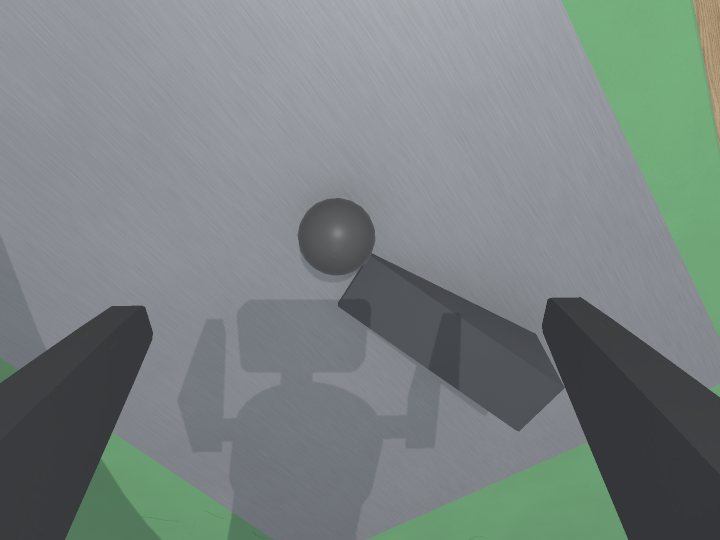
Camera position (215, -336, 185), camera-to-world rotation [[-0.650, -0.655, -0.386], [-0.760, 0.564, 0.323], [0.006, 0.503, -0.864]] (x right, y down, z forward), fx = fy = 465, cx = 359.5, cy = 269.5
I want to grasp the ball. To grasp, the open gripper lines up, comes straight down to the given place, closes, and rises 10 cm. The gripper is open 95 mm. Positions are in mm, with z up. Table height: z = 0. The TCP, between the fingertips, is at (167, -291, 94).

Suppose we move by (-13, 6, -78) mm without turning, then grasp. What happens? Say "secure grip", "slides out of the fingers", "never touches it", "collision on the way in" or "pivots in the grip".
secure grip
